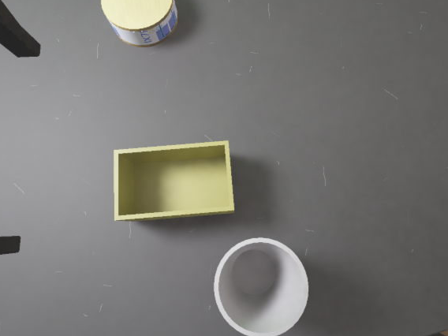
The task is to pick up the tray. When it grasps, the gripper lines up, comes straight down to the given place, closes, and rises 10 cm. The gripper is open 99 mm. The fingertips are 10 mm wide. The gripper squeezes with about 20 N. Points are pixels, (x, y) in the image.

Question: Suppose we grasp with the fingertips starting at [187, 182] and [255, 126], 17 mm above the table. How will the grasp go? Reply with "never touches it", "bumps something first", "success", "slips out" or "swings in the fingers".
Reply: success
